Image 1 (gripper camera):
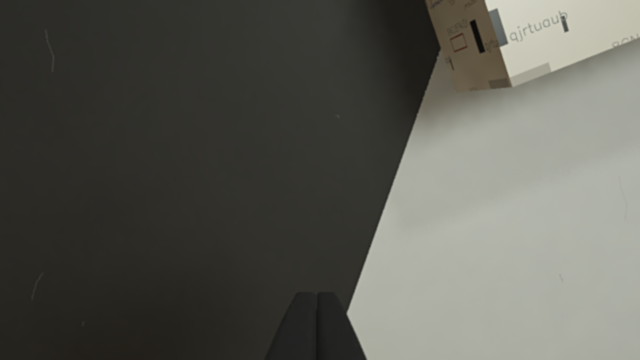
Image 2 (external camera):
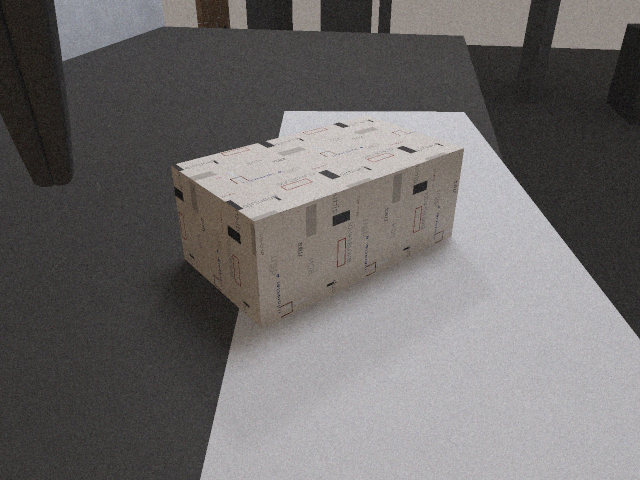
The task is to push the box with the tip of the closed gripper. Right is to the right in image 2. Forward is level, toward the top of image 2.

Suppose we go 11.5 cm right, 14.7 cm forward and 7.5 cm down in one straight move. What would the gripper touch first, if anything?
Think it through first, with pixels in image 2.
Path of the gripper's tip: (55, 181) to (357, 195)
Height above the table: 13.3 cm to 5.9 cm
After 16.2 cm, a finger hits the box at (329, 191).
Answer: The box
